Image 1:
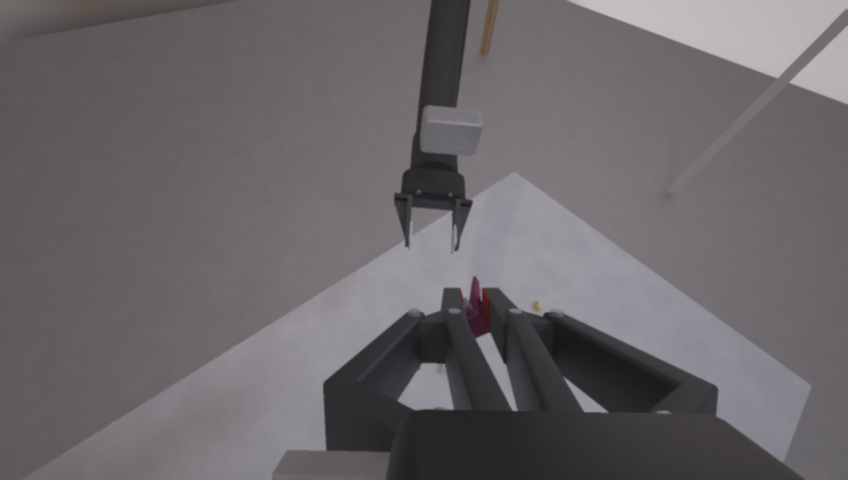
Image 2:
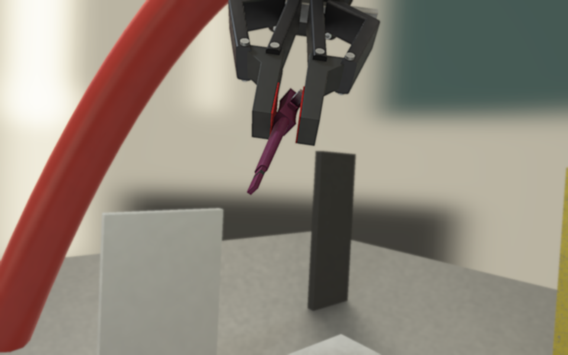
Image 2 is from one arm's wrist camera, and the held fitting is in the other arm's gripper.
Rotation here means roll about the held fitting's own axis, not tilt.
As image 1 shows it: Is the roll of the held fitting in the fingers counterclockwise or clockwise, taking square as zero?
counterclockwise
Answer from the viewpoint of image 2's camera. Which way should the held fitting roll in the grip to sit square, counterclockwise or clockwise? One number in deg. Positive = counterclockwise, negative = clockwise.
31
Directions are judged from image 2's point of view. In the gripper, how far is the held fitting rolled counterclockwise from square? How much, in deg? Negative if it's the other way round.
-31
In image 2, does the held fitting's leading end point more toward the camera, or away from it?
toward
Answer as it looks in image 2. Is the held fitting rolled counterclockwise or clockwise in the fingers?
clockwise
